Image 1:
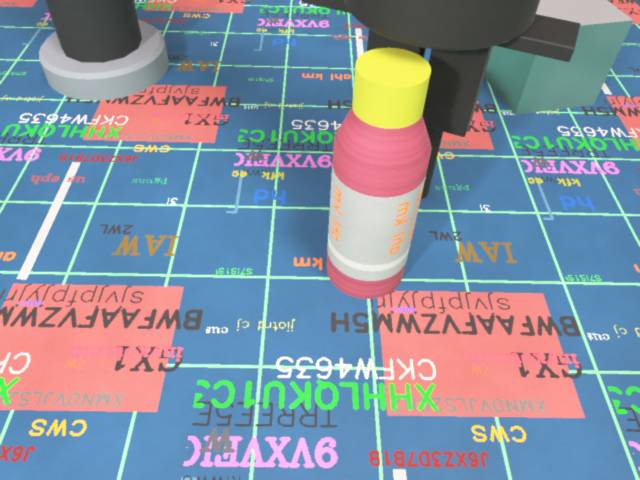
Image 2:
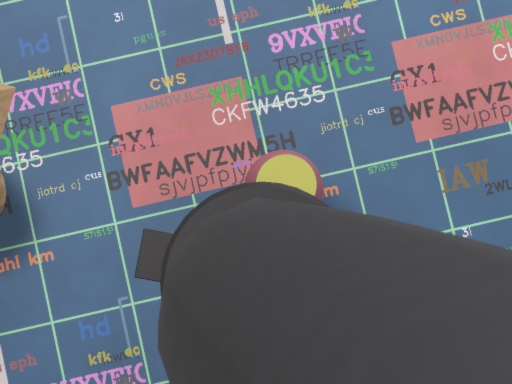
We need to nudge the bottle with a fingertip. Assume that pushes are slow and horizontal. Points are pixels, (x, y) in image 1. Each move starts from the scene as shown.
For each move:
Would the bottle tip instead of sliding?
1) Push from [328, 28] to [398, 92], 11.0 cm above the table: Yes.
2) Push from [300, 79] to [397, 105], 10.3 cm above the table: Yes.
